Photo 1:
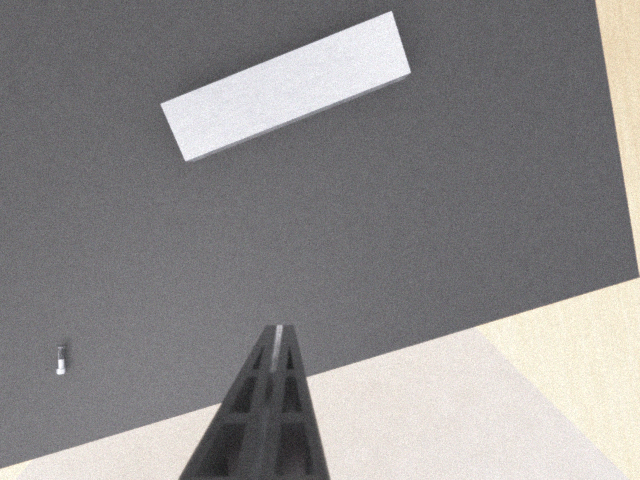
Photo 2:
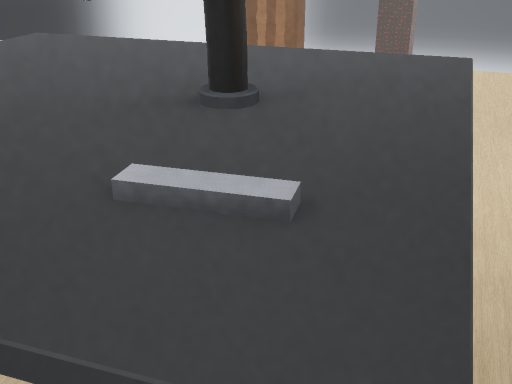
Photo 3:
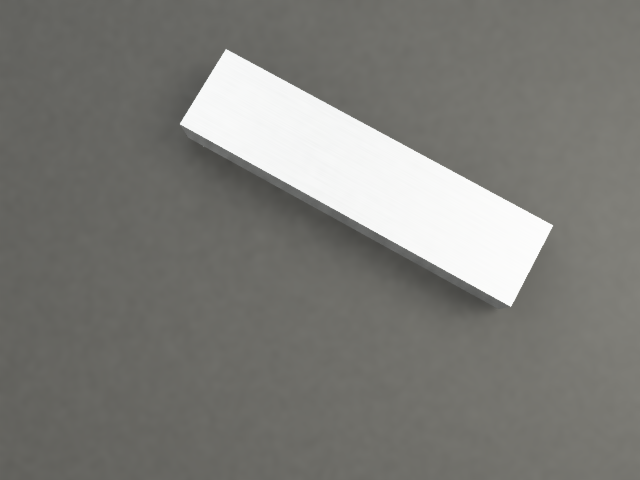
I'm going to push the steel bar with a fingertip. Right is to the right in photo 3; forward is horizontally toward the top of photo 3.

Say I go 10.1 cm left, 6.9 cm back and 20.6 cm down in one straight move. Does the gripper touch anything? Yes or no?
Yes
